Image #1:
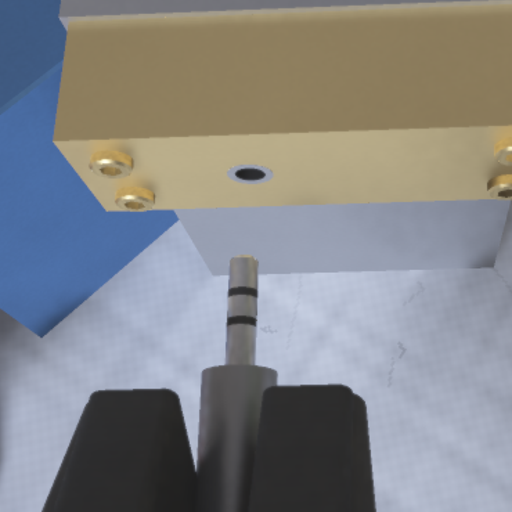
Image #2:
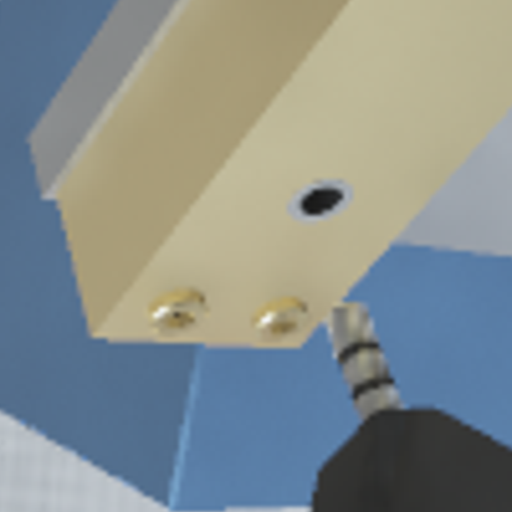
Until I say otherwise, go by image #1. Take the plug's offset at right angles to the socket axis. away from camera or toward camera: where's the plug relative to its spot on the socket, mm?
toward camera, 1.7 mm

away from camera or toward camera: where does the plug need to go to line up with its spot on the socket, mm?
away from camera, 1.7 mm

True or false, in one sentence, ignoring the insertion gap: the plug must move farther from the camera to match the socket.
True, it must move farther from the camera.
